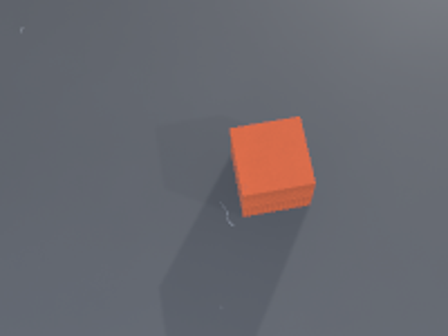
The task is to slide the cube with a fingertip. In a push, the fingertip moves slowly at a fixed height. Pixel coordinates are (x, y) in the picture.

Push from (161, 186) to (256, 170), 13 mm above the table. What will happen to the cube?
It slides along with almost no turn.
